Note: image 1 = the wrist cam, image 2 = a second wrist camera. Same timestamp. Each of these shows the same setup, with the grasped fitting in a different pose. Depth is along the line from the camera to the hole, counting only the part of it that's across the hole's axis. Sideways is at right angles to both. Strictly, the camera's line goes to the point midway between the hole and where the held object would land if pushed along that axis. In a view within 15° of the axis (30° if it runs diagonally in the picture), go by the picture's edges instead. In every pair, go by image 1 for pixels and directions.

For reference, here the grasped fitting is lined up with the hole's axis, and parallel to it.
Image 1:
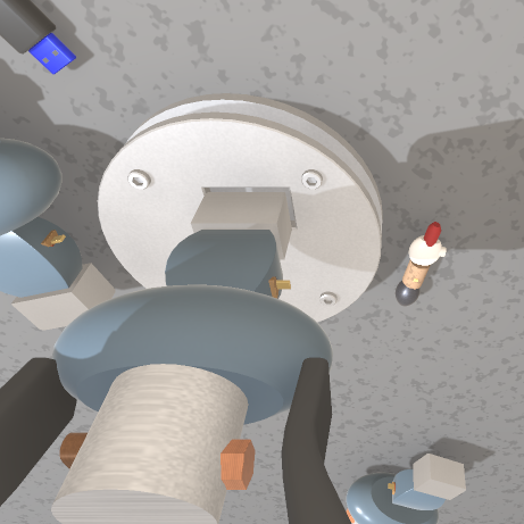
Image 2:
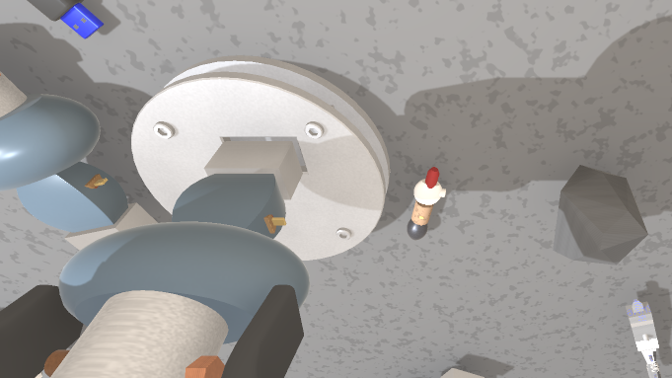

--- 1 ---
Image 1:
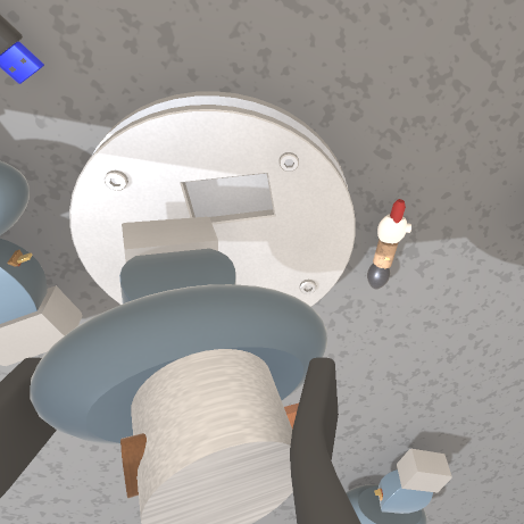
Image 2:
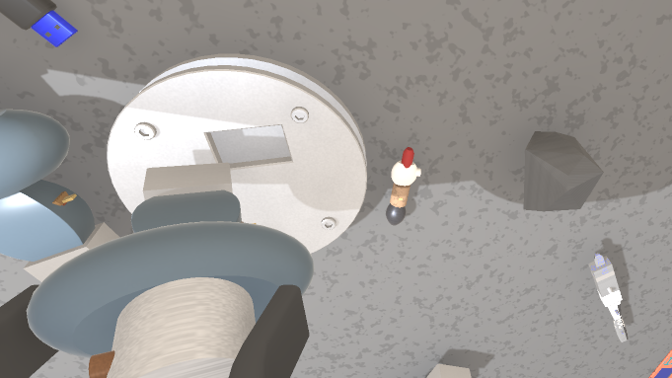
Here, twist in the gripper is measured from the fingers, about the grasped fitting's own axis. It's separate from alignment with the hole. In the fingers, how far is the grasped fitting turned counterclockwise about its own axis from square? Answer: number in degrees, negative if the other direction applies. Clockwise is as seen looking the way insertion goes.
-11
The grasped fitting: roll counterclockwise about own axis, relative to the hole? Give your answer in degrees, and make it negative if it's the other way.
-12
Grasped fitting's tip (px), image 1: [167, 238]

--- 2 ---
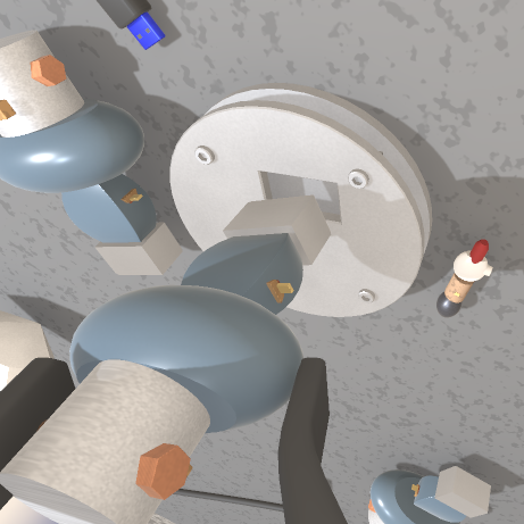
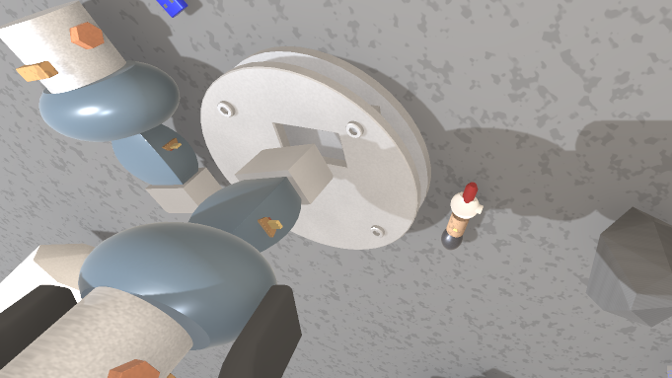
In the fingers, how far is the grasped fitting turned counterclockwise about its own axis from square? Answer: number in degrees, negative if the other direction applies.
18
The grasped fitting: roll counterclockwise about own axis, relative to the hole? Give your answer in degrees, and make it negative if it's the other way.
18
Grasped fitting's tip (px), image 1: [290, 216]

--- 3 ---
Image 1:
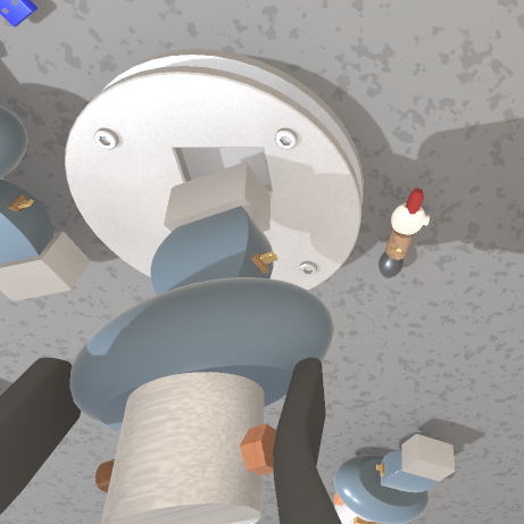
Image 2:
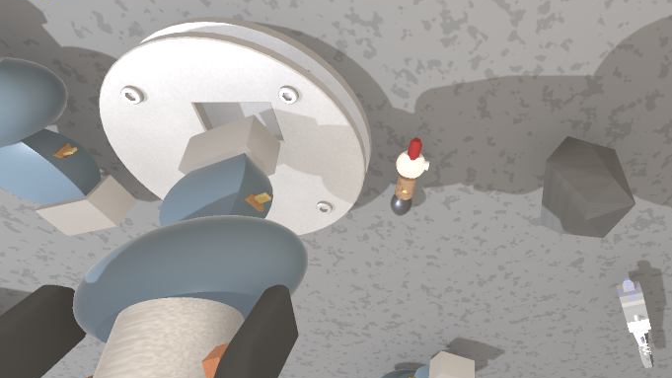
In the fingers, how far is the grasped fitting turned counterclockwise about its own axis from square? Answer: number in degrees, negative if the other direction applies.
17
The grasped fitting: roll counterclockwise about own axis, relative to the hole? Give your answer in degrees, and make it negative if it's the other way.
17
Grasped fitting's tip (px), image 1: [222, 189]
